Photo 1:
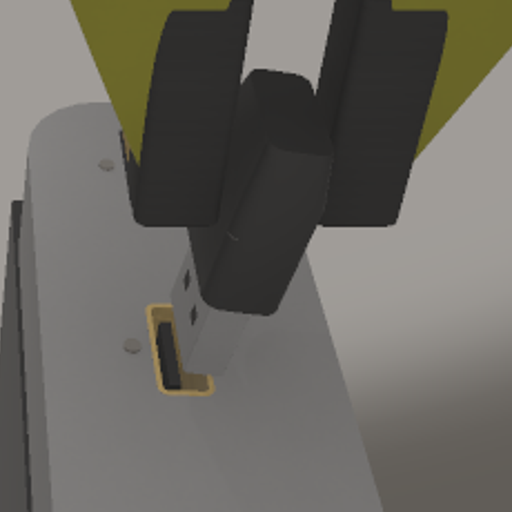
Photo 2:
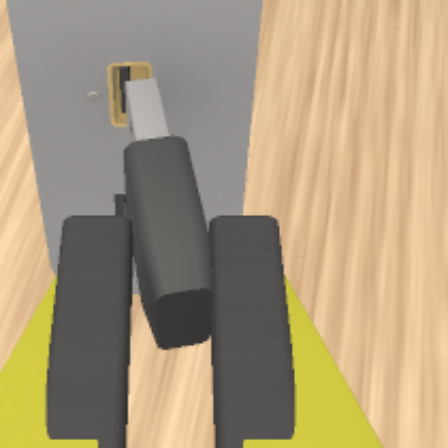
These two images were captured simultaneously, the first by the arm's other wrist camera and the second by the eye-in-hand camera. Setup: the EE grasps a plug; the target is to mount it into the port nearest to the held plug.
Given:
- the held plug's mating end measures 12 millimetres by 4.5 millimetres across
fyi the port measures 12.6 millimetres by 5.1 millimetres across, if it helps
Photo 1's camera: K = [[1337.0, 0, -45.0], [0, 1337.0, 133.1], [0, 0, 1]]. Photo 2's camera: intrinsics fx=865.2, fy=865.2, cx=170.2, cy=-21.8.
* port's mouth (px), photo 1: (179, 348)
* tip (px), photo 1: (195, 335)
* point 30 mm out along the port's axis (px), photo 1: (222, 141)
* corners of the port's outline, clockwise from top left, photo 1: (150, 307), (193, 308), (209, 391), (163, 390)
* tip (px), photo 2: (141, 106)
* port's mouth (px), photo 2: (130, 95)
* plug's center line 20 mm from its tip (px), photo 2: (165, 227)
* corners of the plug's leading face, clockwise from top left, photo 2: (124, 80), (156, 76), (157, 131), (127, 135)
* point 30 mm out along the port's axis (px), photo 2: (132, 286)
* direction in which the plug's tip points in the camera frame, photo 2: [-0.18, -0.65, 0.74]
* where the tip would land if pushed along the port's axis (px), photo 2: (141, 95)
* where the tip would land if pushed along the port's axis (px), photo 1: (192, 348)
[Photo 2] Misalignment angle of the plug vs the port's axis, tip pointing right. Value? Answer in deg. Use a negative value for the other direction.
-8
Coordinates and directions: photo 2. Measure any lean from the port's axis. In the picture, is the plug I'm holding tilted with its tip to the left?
Yes
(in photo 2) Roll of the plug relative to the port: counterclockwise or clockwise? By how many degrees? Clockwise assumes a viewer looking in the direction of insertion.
0°
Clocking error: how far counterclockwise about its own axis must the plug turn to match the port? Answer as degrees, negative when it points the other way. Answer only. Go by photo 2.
0
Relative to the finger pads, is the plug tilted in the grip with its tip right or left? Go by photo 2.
left
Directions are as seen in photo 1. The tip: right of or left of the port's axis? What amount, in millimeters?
1.4 mm right
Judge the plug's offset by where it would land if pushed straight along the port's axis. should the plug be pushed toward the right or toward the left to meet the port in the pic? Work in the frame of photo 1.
toward the left
